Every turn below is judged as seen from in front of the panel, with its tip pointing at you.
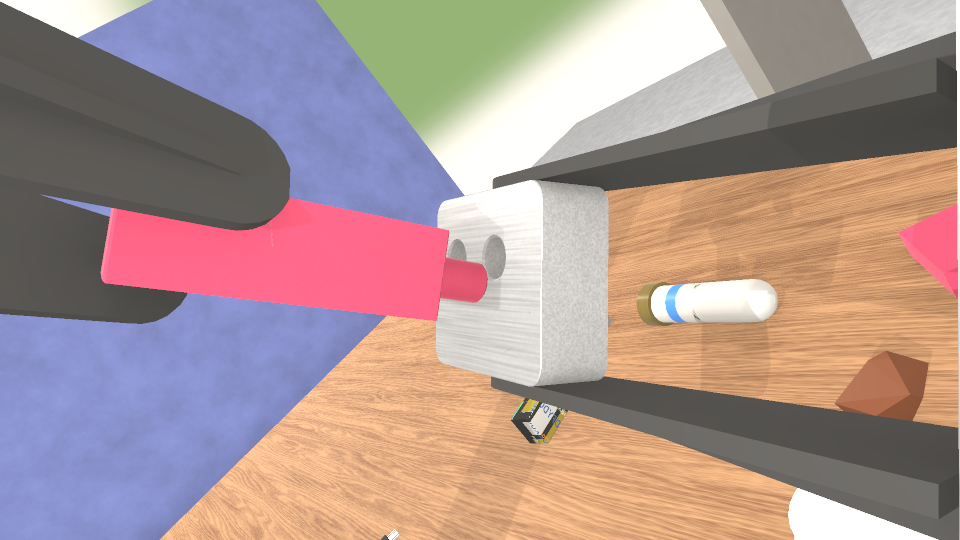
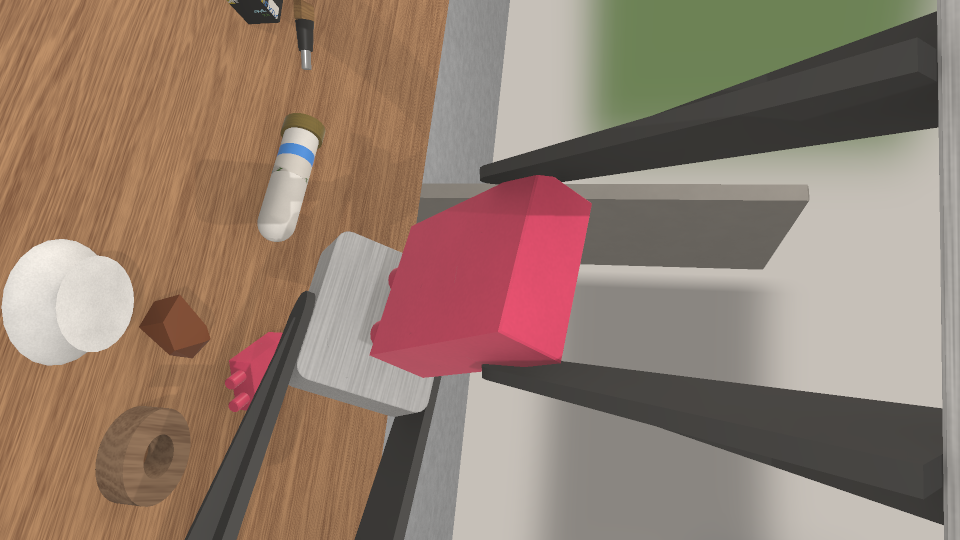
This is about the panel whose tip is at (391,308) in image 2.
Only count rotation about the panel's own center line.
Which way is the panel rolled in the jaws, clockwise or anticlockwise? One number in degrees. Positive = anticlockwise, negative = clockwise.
26
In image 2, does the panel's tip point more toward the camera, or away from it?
away
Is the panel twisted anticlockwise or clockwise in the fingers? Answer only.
anticlockwise
